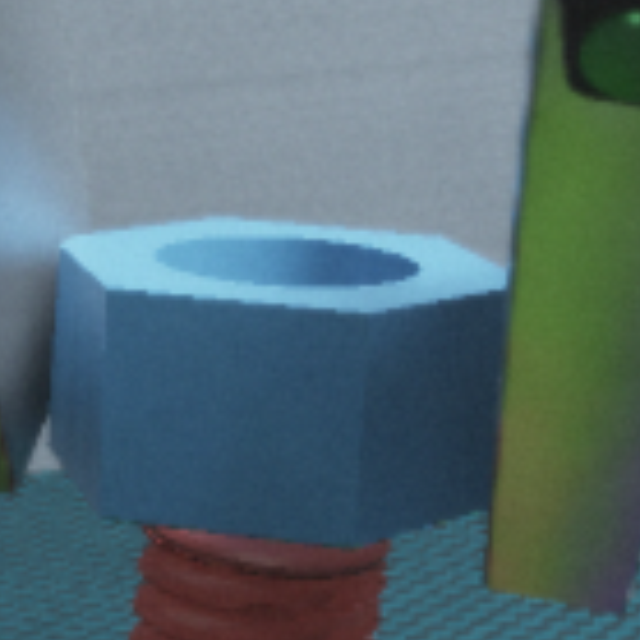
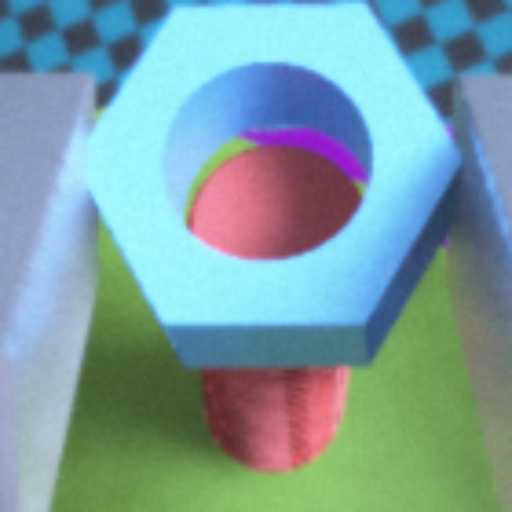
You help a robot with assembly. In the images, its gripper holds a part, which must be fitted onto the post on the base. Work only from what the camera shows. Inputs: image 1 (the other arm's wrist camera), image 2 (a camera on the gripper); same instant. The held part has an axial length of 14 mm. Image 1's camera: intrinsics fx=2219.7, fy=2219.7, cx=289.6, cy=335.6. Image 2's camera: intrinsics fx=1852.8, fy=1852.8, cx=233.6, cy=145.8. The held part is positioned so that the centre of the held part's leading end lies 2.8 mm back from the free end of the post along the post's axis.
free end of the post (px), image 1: (269, 519)
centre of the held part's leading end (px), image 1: (275, 476)
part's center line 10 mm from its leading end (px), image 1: (284, 318)
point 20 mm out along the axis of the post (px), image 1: (314, 203)
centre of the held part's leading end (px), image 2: (279, 216)
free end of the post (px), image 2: (279, 227)
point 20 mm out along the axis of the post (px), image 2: (282, 138)
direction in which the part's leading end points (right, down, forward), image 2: [0.09, 0.35, 0.93]
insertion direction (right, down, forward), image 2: [0.01, 0.37, 0.93]
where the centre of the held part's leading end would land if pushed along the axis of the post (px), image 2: (279, 227)
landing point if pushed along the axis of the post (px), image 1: (269, 519)
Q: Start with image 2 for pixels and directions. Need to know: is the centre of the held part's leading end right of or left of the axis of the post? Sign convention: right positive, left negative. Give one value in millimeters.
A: 0
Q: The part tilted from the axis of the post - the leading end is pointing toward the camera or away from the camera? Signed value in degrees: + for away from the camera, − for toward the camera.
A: 1
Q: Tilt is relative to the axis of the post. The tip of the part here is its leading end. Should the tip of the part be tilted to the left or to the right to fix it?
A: The tip should be tilted to the left.
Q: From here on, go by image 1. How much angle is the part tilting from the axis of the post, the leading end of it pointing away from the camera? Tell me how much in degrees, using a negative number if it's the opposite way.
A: 0
